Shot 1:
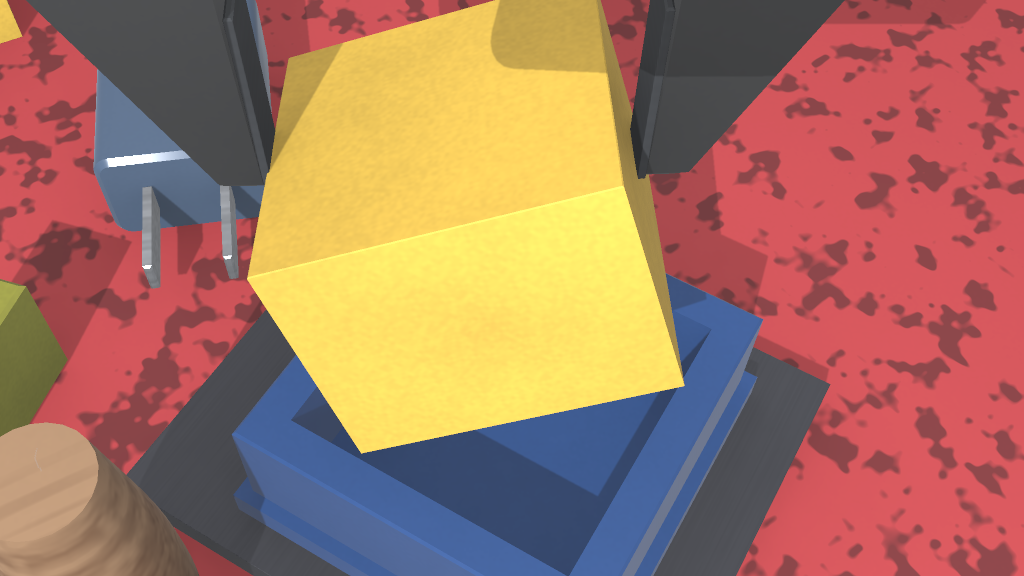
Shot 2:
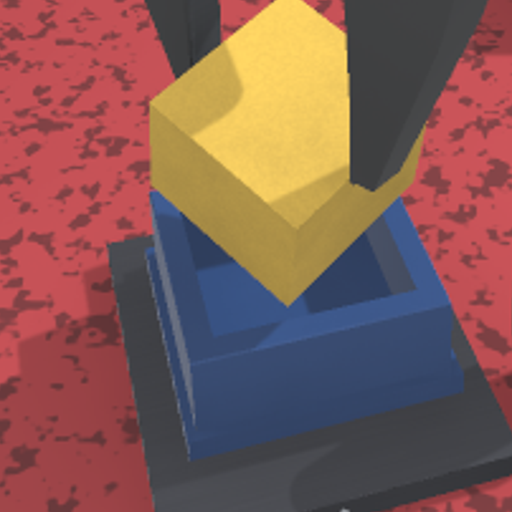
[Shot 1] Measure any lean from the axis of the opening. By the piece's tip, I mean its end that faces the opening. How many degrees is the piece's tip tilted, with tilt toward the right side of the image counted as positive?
18°
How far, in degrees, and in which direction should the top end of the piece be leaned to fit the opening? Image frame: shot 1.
18° to the right
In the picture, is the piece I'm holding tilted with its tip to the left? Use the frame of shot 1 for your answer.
No
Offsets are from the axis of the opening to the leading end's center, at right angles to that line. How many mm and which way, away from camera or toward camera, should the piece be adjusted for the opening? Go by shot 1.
1.0 mm toward the camera.
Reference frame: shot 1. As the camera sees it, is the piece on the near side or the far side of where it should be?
the far side
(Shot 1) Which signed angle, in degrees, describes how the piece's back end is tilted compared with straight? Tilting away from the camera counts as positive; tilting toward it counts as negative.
+10°
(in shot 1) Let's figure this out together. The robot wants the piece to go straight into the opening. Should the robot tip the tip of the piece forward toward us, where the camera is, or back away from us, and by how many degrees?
Back away from us, 10 degrees.
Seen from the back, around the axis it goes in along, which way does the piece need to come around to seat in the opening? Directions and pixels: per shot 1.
Clockwise
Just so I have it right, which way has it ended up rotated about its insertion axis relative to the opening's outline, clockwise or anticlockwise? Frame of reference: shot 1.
Anticlockwise
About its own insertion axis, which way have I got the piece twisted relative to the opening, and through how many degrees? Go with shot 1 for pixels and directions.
Counterclockwise, through 33 degrees.
